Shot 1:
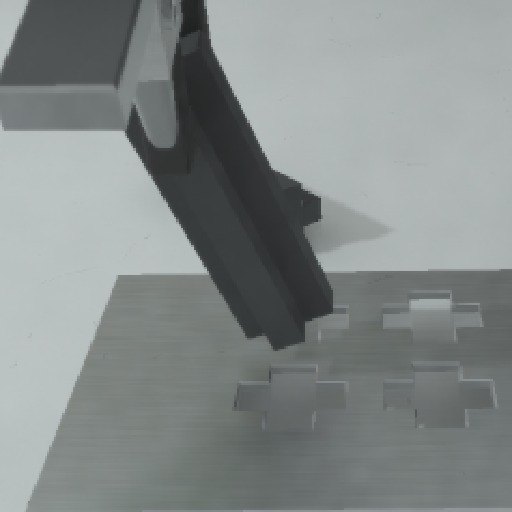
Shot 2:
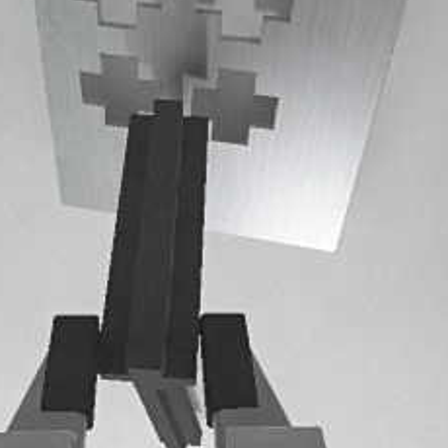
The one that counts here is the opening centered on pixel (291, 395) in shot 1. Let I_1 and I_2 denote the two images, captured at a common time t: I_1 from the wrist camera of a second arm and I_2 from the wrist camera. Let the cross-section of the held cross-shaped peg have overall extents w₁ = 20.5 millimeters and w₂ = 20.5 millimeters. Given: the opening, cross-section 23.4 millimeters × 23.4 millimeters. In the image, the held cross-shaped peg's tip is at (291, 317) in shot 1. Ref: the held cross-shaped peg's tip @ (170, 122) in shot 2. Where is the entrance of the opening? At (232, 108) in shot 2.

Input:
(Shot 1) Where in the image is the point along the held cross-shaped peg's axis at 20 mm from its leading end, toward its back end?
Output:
(254, 248)

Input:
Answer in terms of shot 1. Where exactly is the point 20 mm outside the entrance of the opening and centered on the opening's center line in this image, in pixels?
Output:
(285, 316)

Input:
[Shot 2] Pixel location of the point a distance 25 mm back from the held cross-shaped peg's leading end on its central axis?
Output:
(162, 206)

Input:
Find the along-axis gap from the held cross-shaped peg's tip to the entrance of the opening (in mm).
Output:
10.5

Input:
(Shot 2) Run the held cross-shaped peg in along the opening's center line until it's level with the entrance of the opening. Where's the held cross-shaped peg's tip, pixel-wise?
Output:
(178, 101)

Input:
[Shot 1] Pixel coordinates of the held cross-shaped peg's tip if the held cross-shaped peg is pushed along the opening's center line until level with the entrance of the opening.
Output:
(294, 356)

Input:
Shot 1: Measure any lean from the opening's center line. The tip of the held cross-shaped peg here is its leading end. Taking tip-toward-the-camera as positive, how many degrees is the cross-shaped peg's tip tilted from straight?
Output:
-7 degrees

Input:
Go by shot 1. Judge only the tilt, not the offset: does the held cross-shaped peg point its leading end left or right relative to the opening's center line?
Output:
Right

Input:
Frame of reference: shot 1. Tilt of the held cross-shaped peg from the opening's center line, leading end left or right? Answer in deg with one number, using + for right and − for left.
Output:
20

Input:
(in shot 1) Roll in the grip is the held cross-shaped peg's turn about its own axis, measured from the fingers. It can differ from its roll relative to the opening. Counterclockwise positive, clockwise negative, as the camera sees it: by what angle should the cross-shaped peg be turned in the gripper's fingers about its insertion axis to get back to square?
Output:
-3°

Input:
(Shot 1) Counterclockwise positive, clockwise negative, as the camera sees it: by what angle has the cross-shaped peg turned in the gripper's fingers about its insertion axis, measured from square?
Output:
3°

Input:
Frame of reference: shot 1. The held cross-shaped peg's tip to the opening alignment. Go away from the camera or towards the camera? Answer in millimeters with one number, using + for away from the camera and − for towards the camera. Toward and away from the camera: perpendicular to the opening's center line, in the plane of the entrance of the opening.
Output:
-15.2

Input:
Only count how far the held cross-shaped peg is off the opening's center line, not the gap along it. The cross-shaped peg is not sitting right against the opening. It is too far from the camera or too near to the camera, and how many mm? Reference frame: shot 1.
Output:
Too far from the camera, by 15.2 mm.

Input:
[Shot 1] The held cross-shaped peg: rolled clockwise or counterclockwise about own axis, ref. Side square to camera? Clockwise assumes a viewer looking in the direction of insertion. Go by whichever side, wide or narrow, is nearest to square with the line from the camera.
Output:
Clockwise

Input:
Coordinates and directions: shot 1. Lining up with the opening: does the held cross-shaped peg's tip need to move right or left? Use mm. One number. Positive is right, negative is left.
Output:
-1.3

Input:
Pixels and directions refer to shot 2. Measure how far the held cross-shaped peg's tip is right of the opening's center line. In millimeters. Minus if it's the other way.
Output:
-14.9

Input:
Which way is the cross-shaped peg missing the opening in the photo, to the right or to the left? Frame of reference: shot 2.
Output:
It's missing it to the left.
